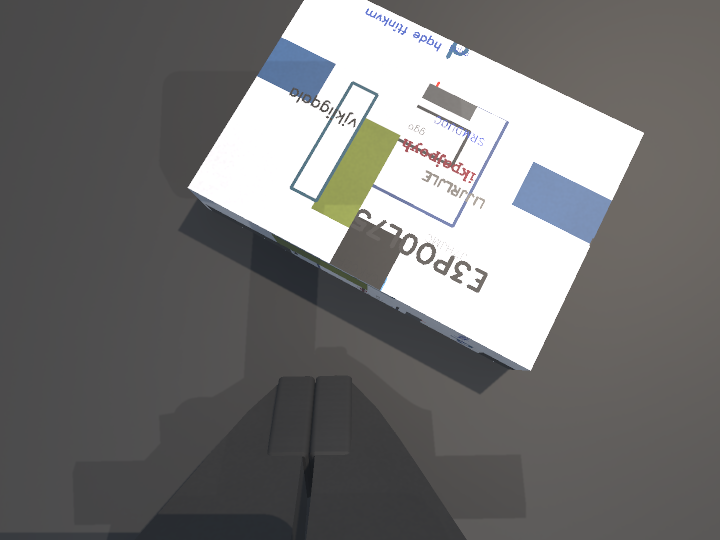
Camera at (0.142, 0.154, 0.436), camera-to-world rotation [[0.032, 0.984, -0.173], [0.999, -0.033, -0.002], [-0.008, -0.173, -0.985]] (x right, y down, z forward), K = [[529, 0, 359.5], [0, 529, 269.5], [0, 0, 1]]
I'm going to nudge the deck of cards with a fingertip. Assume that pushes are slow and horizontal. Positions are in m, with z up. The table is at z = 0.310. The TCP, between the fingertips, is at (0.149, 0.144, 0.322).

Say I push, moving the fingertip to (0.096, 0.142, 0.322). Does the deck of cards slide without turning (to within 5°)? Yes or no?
No
